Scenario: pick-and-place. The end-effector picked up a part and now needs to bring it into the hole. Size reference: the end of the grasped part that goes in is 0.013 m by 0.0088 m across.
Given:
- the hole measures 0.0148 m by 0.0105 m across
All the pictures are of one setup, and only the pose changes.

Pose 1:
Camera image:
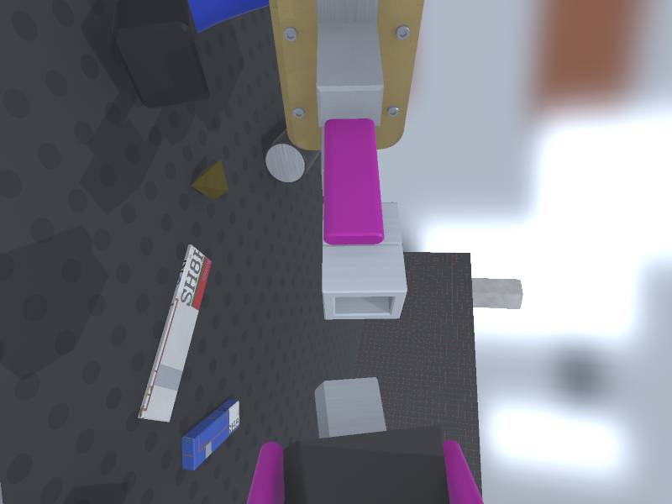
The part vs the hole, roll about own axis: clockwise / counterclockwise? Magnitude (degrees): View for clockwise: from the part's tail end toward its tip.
16 degrees clockwise
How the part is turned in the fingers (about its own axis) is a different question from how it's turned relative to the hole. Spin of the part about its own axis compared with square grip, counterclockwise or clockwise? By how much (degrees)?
17 degrees clockwise
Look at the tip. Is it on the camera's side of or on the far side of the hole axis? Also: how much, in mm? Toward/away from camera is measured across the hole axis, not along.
0.3 mm to the camera's side
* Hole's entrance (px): (363, 306)

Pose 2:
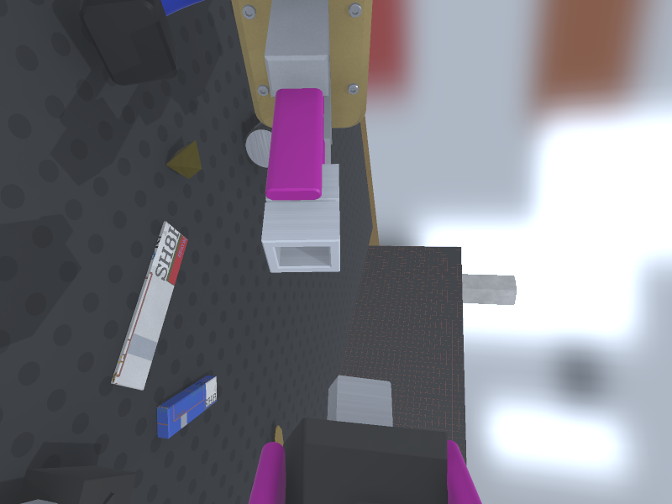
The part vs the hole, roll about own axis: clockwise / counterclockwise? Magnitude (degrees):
15 degrees clockwise
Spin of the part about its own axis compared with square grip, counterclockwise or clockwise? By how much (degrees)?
15 degrees clockwise
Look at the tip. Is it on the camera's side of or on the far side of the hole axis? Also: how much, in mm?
1.7 mm to the far side
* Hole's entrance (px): (303, 257)

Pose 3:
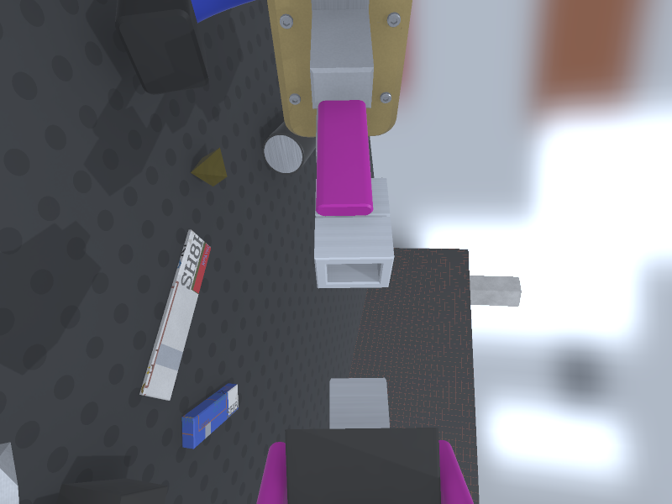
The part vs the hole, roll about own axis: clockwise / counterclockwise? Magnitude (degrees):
0 degrees
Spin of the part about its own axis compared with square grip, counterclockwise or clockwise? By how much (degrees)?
0 degrees
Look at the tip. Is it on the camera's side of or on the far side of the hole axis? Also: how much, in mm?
0.0 mm
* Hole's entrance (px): (353, 274)

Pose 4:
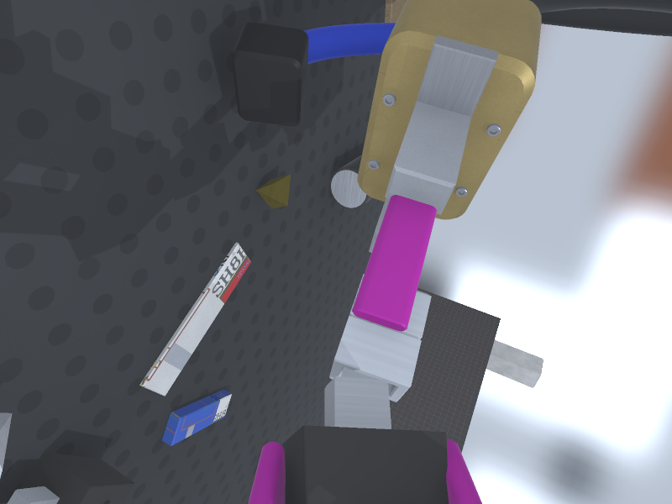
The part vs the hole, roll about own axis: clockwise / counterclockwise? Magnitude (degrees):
11 degrees clockwise
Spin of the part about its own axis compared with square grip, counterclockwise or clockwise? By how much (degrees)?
17 degrees clockwise
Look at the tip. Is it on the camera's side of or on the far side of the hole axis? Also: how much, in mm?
15.5 mm to the camera's side
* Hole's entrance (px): (367, 382)

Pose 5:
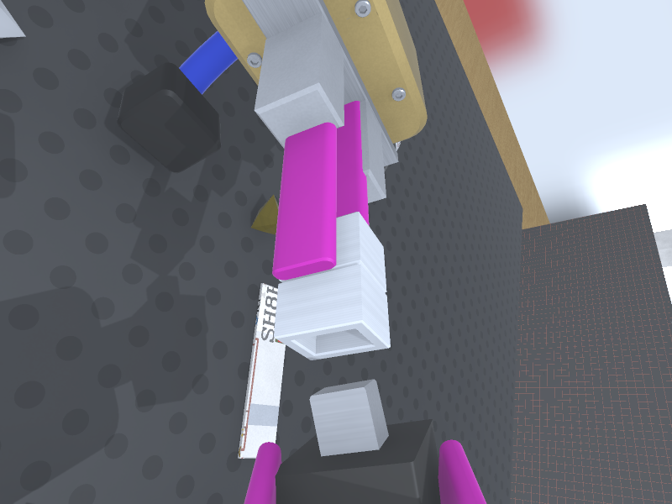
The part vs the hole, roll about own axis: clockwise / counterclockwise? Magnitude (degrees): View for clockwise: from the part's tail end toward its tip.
3 degrees clockwise
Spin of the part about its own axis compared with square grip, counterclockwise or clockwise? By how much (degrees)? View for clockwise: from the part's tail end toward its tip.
20 degrees counterclockwise
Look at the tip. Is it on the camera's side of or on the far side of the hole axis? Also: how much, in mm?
4.7 mm to the far side
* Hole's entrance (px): (333, 343)

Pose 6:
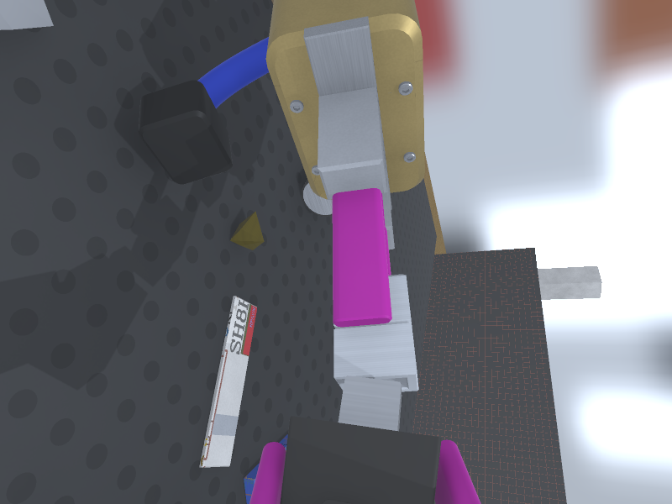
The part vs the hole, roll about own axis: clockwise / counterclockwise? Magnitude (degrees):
2 degrees clockwise
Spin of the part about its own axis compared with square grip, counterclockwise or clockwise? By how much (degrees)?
8 degrees counterclockwise
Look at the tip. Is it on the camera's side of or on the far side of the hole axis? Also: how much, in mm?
12.0 mm to the camera's side
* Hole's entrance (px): (378, 385)

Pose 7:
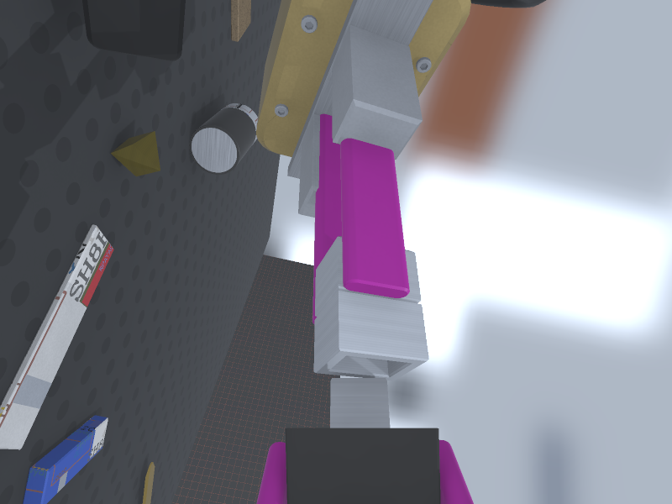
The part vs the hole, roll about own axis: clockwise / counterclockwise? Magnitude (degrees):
21 degrees counterclockwise
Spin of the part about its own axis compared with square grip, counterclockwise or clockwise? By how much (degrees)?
0 degrees
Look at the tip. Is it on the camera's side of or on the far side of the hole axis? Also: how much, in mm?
7.9 mm to the far side
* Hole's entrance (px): (369, 367)
